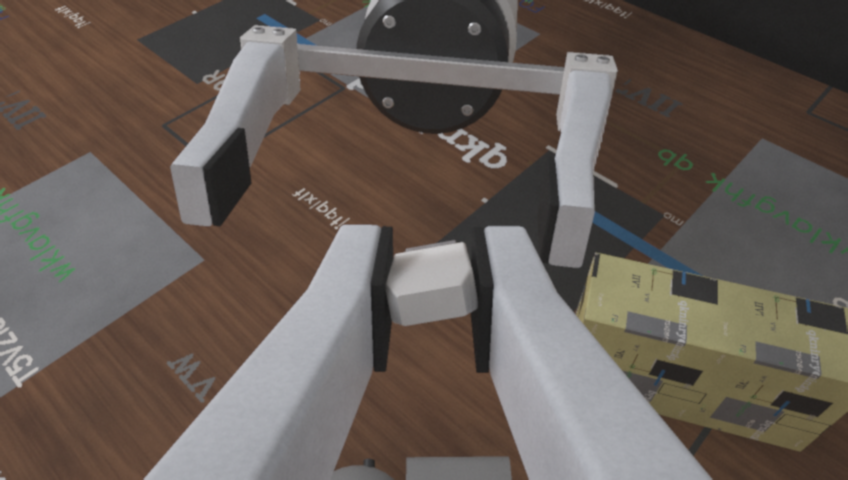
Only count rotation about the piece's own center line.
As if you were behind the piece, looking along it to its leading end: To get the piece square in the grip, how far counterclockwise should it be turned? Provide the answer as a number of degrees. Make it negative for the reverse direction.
-11
